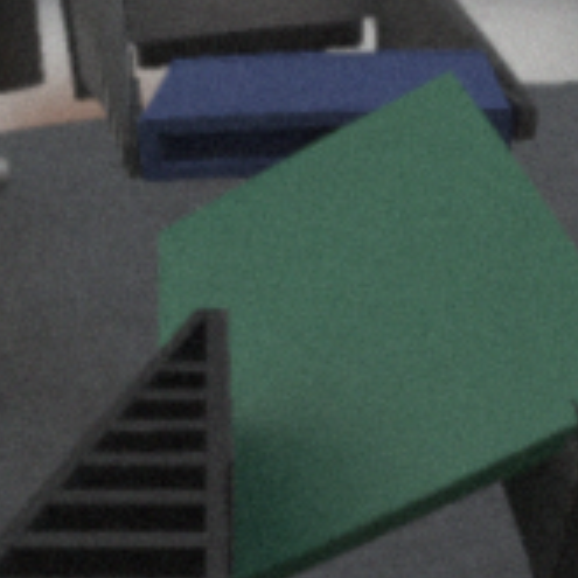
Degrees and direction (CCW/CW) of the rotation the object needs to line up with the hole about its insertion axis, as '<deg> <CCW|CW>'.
26 CW
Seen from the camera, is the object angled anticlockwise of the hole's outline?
Yes
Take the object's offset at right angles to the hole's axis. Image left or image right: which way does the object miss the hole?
Image left
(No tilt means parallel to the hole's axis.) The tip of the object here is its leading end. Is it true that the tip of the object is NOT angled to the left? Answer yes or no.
no
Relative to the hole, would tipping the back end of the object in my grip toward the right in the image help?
No
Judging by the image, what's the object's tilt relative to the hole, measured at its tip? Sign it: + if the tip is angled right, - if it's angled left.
-9°
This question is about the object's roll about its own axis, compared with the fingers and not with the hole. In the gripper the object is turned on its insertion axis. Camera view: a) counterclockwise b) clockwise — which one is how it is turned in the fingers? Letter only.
a
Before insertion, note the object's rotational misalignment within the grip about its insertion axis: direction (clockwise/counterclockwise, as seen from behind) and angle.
Counterclockwise, 32°
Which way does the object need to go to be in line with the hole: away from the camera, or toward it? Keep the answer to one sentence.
It needs to go away from the camera.
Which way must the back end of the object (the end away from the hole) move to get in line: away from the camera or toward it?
Toward it
